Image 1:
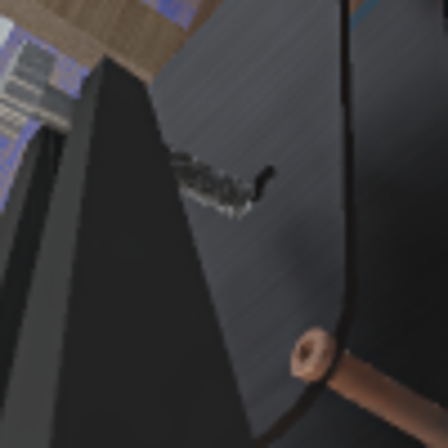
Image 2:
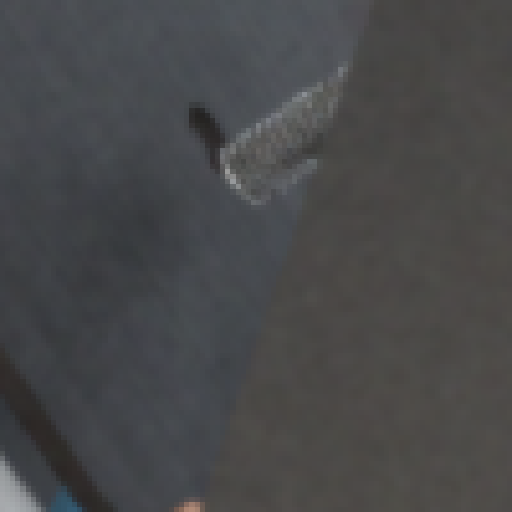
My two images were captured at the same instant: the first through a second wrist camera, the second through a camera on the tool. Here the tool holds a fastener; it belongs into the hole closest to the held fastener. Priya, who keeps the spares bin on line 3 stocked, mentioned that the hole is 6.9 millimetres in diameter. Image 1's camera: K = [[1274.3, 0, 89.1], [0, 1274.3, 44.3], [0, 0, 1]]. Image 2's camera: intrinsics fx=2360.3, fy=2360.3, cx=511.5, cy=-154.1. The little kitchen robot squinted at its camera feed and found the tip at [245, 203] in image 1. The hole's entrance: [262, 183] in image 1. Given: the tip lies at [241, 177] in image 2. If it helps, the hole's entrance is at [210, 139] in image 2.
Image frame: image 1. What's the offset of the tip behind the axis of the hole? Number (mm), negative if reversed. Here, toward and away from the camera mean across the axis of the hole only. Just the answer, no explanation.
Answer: -8.2
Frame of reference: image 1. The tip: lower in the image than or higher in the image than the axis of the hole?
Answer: Lower
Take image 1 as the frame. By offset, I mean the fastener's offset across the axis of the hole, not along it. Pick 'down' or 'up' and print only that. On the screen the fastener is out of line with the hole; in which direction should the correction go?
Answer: up
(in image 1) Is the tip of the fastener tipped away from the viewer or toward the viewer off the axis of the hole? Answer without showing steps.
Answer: Toward
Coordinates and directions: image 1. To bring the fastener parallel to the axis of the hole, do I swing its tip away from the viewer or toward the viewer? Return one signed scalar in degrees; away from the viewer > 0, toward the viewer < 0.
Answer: +6
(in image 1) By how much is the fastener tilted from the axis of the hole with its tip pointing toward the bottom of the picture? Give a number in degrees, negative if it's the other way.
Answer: -5
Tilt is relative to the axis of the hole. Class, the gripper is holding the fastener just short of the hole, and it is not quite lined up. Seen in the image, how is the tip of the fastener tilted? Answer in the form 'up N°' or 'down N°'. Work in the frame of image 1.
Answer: up 5°
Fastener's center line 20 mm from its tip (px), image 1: [132, 147]
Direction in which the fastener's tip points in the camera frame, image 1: [0.88, 0.45, 0.13]
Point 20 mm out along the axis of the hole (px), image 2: [404, 40]
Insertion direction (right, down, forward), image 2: [-0.87, 0.45, 0.20]
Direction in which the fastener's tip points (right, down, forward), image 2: [-0.80, 0.57, 0.20]
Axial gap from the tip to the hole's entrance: 4.1 mm
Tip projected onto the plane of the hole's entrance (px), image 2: [199, 198]
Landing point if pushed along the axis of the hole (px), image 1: [266, 216]
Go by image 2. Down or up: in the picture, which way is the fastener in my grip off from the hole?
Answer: down
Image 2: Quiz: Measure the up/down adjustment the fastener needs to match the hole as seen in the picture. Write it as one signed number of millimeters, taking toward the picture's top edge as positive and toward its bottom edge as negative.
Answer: +4.2 mm
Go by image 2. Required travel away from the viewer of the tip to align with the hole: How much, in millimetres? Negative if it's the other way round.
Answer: +8.1
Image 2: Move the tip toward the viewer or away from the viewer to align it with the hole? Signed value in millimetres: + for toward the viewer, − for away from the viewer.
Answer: -8.1
